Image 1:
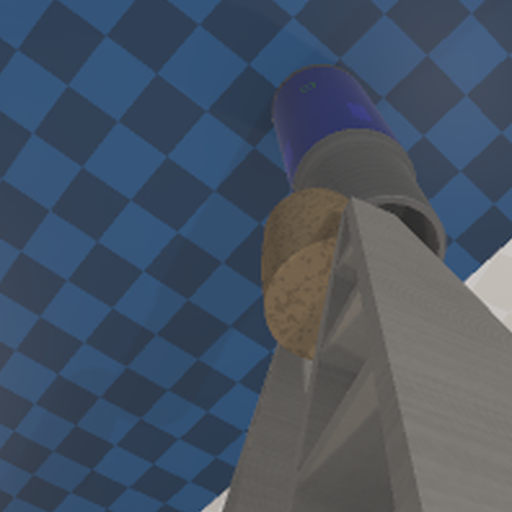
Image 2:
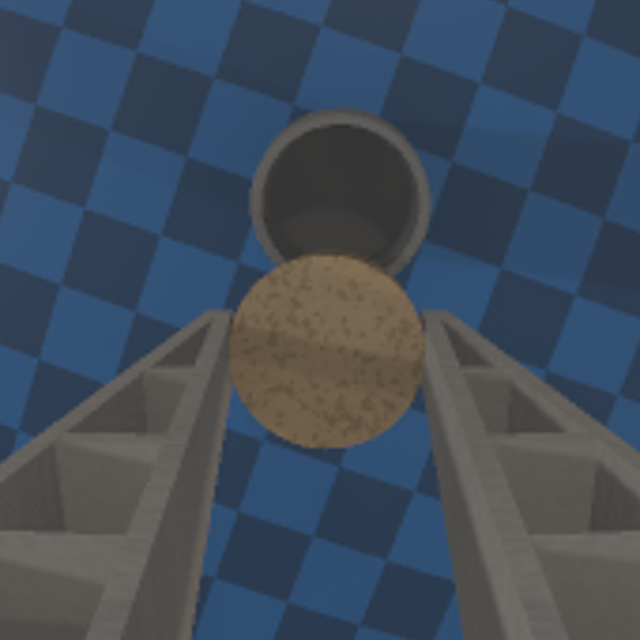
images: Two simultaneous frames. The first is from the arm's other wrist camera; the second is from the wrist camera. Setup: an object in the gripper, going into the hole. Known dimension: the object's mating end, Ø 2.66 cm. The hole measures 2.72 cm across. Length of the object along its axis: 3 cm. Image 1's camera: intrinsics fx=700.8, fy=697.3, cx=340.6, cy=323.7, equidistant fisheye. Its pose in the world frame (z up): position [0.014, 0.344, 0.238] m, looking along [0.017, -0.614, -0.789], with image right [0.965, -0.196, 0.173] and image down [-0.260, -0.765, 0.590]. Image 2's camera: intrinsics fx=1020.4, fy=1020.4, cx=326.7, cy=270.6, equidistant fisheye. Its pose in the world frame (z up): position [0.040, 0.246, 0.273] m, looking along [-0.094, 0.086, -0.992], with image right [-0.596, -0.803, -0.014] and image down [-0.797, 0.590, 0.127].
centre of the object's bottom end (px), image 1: [313, 233]
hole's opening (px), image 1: [384, 254]
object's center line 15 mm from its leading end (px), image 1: [325, 265]
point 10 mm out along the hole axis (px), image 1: [394, 276]
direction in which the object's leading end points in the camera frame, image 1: [-0.20, -0.56, 0.81]
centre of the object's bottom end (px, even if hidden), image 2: [336, 319]
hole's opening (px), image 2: [340, 203]
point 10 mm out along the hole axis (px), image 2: [340, 207]
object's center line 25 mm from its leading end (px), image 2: [328, 347]
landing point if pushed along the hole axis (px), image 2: [336, 316]
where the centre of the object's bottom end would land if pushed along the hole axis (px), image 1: [311, 227]
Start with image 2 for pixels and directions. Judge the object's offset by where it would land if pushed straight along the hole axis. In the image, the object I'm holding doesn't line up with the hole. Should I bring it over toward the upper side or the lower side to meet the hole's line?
upper
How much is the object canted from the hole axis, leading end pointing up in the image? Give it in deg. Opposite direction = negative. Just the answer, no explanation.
0
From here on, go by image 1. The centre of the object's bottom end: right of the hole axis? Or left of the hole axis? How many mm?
left, 13.8 mm
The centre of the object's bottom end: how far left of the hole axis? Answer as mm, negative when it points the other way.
13.8
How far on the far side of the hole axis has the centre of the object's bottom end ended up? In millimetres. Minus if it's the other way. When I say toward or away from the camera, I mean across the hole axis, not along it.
-13.8
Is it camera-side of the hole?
Yes.
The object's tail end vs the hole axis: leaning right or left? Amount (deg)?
right, 2°
